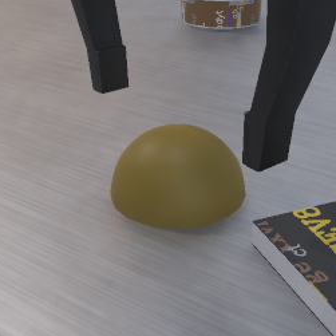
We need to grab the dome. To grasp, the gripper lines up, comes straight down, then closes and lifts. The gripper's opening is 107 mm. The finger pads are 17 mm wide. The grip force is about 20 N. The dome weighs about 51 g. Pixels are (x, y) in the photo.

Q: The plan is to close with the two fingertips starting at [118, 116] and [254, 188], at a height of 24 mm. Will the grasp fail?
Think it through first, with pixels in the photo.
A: Way in: clear.
The fingers overlap it by 10 mm from their tips.
They meet a corner or a slope.
That's too steep for friction to hold.
Answer: Yes
